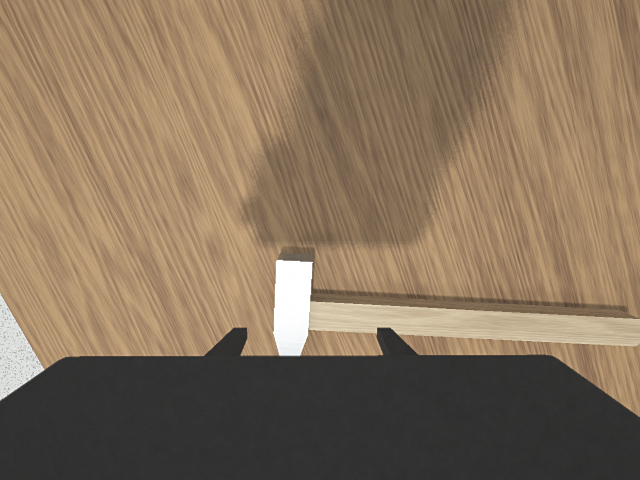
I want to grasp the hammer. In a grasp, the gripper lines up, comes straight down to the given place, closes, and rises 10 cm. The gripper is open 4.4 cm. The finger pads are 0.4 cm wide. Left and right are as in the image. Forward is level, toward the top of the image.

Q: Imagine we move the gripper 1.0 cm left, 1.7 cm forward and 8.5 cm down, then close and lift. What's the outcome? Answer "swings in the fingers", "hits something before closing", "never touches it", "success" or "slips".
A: never touches it

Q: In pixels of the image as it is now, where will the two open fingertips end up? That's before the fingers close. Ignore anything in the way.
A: [258, 239] and [333, 239]
